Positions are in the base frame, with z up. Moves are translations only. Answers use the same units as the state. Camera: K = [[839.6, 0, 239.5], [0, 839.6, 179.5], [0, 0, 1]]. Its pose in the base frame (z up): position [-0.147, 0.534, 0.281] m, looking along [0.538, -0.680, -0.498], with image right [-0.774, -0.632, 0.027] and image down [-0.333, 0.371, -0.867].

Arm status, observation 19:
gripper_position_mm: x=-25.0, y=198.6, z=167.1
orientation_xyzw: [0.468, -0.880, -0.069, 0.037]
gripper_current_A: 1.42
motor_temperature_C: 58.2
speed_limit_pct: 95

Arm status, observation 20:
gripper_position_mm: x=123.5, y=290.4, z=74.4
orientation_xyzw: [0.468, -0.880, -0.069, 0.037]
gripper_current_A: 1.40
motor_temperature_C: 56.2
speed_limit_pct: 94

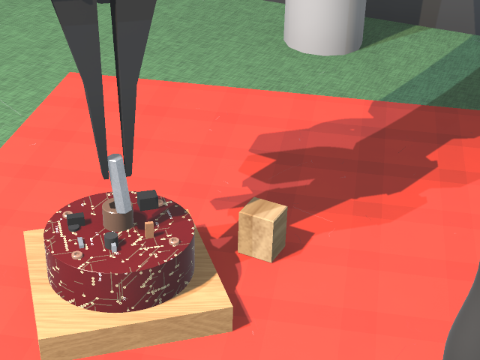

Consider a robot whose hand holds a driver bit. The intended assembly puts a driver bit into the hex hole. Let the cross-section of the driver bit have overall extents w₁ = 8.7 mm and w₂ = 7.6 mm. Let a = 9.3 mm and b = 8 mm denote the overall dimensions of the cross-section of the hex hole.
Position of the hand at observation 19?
x=-25.0, y=198.6, z=167.1

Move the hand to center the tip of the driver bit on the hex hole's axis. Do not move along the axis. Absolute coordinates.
x=133.5, y=285.7, z=74.4

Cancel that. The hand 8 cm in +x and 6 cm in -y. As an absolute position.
x=203.5, y=230.4, z=74.4
